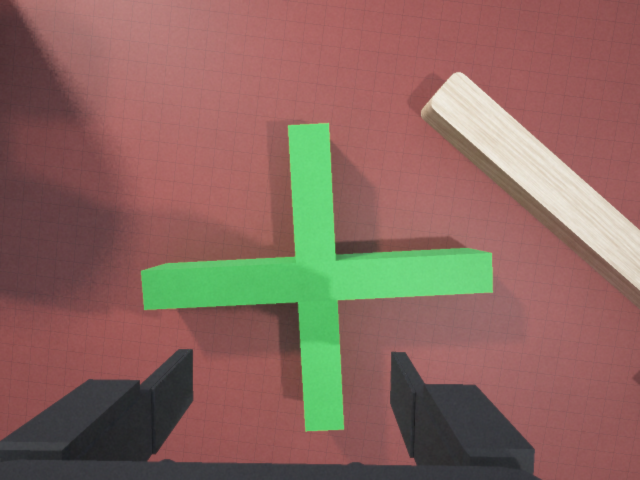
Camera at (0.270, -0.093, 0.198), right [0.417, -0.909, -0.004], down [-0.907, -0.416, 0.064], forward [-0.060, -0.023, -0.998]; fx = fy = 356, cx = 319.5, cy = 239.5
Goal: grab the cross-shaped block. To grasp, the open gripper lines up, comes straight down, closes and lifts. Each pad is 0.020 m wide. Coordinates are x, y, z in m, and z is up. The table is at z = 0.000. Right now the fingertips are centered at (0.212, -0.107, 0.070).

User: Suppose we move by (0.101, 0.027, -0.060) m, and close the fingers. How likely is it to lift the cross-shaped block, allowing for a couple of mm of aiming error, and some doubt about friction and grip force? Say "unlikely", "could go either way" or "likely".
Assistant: likely

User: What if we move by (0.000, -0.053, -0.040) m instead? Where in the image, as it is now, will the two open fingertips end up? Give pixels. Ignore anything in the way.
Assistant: (322, 382) and (472, 384)
